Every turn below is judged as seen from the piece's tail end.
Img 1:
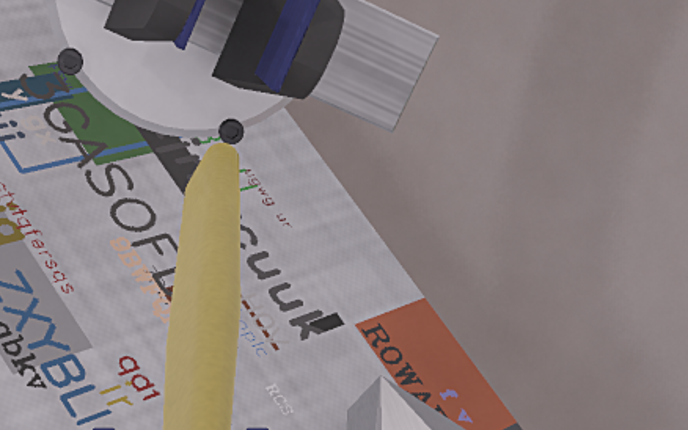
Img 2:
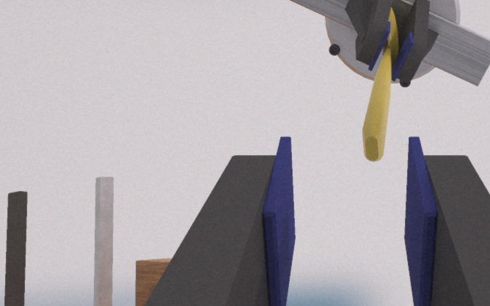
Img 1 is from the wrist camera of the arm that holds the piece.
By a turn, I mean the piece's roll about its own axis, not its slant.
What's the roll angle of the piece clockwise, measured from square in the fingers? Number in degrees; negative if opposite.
29

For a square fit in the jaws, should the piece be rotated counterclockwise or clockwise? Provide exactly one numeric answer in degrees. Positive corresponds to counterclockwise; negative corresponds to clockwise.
29

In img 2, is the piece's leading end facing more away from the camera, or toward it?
Toward
